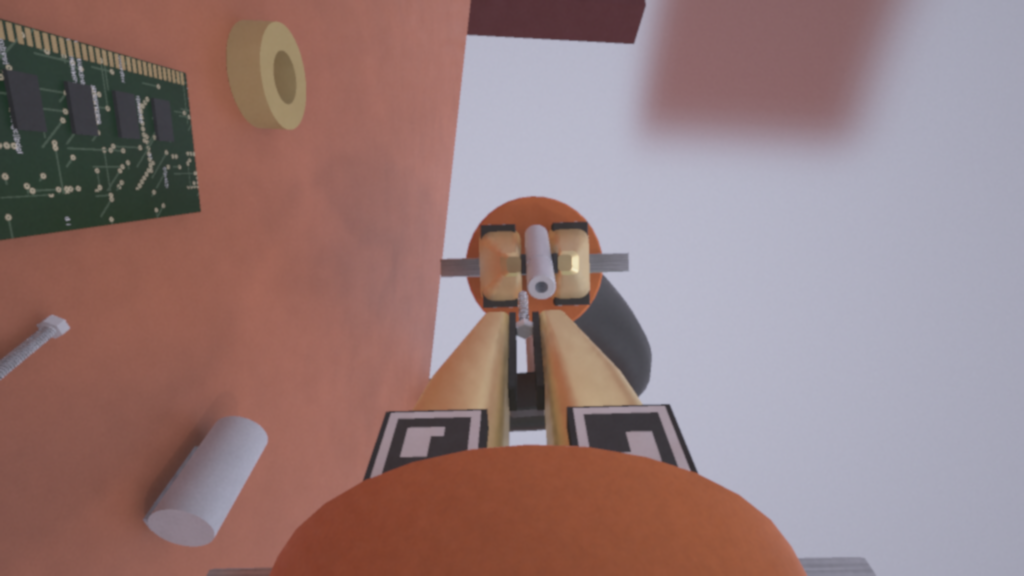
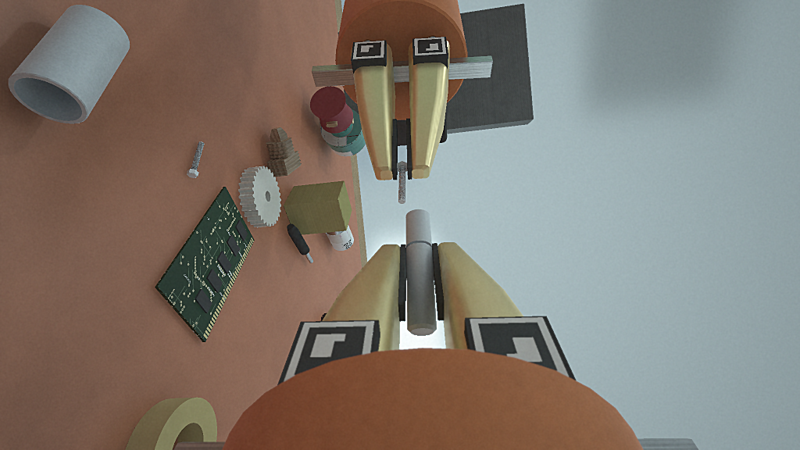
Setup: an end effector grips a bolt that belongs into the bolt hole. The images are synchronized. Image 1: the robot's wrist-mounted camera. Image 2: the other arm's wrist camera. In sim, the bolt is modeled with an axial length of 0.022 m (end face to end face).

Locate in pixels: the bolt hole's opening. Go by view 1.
(541, 287)
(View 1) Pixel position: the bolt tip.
(522, 295)
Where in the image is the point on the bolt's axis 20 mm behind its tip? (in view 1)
(524, 327)
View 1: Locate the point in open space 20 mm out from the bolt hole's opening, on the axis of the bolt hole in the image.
(544, 319)
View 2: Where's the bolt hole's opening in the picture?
(417, 216)
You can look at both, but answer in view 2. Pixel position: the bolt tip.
(401, 201)
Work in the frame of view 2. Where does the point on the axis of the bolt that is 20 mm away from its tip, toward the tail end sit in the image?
(402, 167)
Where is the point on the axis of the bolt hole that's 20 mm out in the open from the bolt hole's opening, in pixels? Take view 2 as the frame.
(416, 178)
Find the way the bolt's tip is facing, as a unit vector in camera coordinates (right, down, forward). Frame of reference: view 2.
[-0.01, 0.80, -0.60]
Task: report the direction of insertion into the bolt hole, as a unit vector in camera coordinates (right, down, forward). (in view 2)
[0.00, 0.82, -0.57]
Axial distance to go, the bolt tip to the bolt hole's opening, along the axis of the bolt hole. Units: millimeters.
9.6 mm
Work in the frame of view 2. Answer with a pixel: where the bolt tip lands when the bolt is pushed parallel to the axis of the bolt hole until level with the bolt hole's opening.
(402, 220)
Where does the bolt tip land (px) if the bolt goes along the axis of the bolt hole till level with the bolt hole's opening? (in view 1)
(522, 281)
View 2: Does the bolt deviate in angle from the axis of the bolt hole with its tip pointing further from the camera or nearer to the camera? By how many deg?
Nearer, 2 deg
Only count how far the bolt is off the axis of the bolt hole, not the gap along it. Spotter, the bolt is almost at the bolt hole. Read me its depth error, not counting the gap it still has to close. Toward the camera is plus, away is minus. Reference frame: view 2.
-2.8 mm
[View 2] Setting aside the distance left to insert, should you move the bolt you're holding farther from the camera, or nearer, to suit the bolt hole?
Nearer
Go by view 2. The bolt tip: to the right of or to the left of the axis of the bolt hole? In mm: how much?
Left, 6.4 mm
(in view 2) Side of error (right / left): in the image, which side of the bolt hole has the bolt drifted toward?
Left
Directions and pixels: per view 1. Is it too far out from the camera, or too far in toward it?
Too far in toward the camera, 2.9 mm.
